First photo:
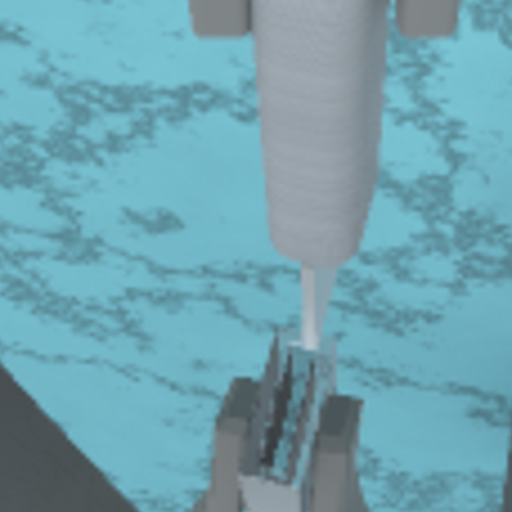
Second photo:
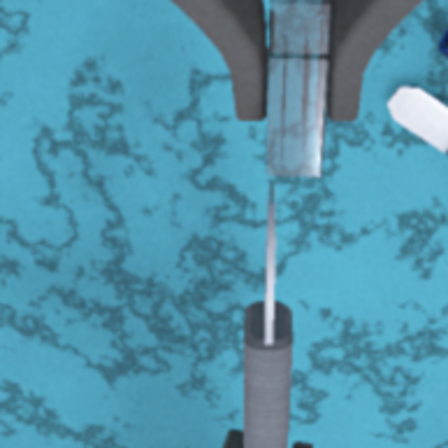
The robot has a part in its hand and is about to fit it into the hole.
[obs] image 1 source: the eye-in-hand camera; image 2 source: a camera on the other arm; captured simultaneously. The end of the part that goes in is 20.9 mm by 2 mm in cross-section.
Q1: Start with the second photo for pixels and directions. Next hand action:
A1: Move the part 4.4 mm right and 12.2 mm toward the camera. Then guide it straight in.
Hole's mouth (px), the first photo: [288, 404]
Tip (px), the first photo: [324, 309]
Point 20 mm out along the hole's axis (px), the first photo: [285, 368]
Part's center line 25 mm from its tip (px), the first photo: [324, 251]
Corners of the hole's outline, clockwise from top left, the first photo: [291, 344], [315, 349], [285, 466], [260, 461]
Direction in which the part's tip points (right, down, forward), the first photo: [0.03, 0.51, 0.86]
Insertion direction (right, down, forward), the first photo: [0.03, 0.51, 0.86]
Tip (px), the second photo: [272, 192]
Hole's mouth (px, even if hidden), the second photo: [292, 143]
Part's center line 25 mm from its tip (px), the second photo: [269, 272]
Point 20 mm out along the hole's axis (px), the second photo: [289, 219]
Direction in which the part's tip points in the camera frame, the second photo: [0.04, -0.89, -0.45]
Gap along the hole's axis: 19.8 mm
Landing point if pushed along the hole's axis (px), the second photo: [274, 120]
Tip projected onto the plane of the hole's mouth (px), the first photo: [324, 348]
